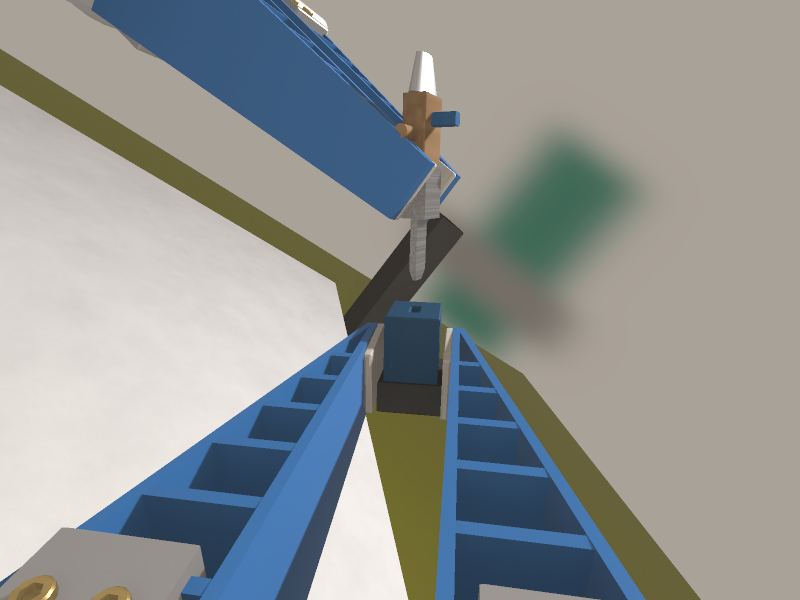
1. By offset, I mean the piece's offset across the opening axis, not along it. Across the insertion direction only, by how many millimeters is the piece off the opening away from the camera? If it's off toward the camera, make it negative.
+2.8 mm
